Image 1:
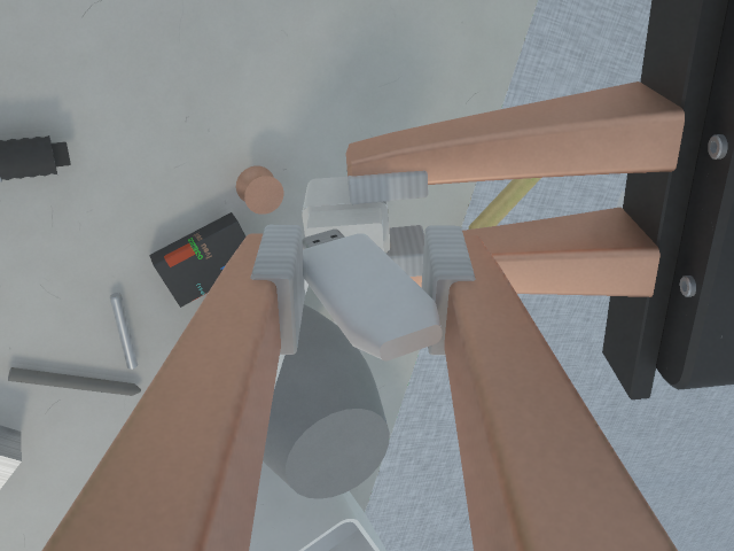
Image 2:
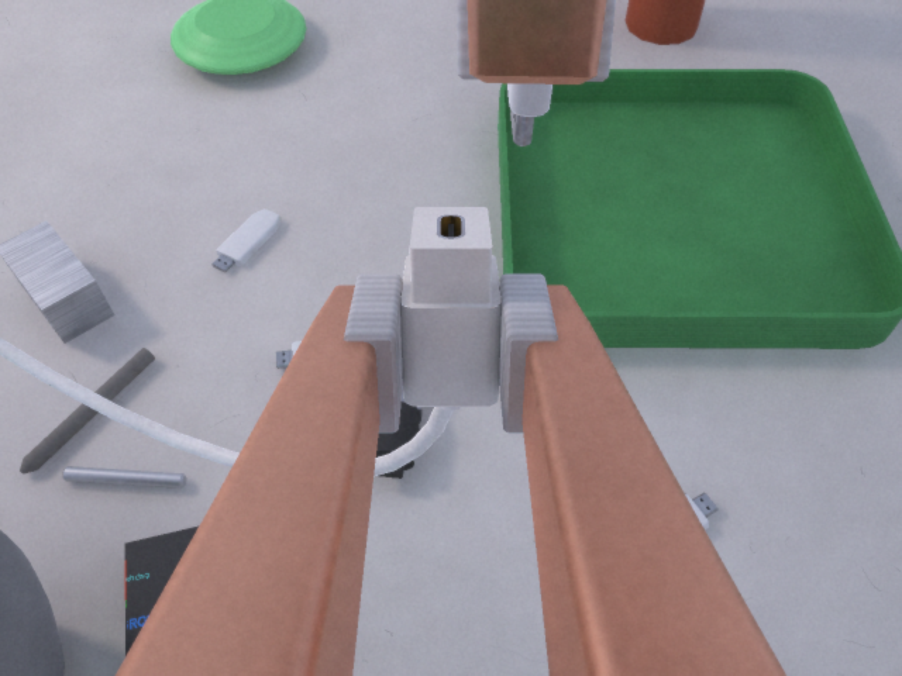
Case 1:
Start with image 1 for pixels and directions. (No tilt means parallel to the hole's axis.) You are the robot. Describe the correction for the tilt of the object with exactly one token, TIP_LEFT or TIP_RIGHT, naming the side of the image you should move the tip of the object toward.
TIP_RIGHT
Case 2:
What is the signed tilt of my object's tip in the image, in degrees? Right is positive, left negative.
-23°
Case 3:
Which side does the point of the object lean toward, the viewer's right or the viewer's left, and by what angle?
The viewer's left, 23°
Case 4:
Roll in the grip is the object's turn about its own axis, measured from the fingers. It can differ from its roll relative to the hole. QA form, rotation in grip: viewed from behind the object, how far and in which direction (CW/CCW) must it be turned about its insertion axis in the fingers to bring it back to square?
7° CW
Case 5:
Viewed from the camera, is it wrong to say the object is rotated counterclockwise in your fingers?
No
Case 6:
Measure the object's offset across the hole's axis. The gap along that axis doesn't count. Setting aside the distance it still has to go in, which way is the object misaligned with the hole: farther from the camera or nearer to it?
Nearer
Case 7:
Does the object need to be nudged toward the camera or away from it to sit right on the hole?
Away from it
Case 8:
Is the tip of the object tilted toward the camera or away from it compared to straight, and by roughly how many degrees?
Away from the camera, 6°
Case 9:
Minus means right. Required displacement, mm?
-5.5 mm
